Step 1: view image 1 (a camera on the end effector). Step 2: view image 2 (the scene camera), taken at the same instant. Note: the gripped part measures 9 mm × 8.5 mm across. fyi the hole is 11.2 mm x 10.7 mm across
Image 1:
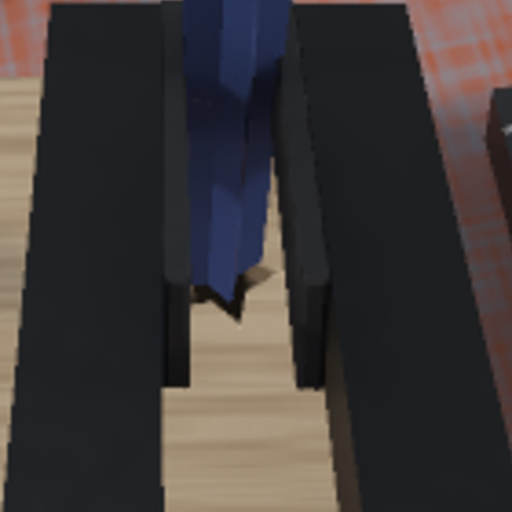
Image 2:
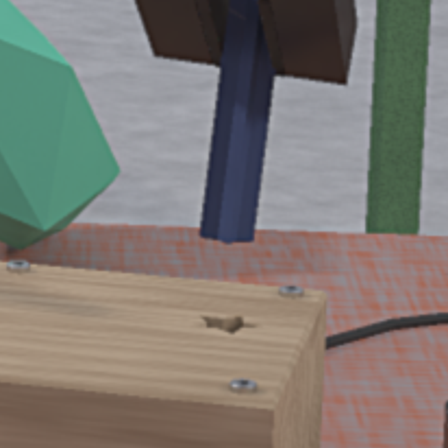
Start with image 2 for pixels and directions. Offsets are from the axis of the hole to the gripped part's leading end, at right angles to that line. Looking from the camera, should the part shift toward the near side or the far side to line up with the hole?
Far side

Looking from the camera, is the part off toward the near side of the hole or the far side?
Near side

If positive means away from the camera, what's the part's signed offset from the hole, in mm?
-5 mm

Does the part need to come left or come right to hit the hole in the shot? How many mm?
Right, 1 mm

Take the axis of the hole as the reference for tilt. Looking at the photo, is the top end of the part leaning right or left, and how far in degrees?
Right, 4.8°

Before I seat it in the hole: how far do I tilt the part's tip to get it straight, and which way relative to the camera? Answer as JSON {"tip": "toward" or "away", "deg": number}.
{"tip": "away", "deg": 1.6}
